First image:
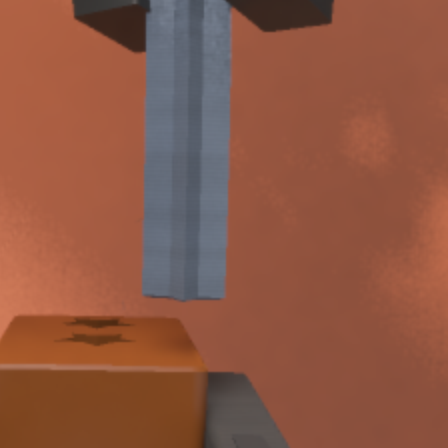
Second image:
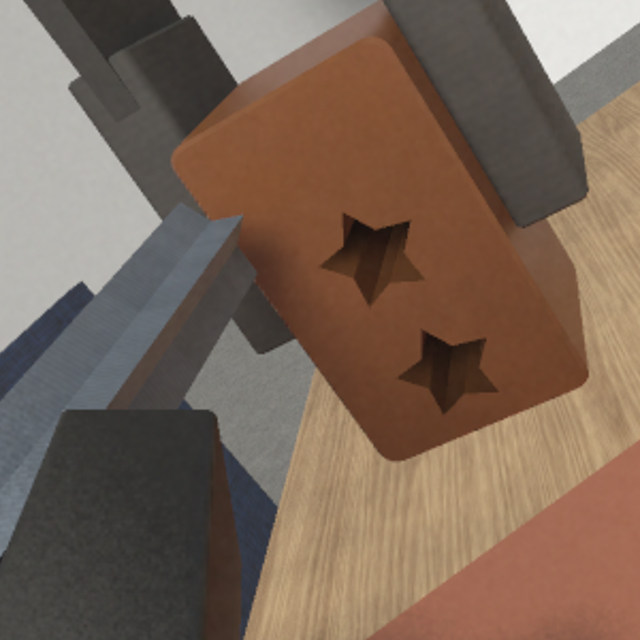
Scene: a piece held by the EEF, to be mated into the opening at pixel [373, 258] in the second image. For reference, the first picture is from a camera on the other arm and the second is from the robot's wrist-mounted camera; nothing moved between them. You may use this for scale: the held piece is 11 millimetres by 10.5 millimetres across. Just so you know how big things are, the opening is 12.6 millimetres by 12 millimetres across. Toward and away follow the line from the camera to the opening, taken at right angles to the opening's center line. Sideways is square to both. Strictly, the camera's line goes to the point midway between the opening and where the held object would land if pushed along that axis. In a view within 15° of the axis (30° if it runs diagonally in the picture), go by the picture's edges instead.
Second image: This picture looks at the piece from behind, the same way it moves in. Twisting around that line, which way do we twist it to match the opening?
Counterclockwise.

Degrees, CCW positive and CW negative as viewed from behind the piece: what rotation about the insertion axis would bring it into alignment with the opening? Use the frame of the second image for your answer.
4.4°

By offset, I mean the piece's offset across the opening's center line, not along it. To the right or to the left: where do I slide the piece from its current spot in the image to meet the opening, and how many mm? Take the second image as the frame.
To the right, 16.6 mm
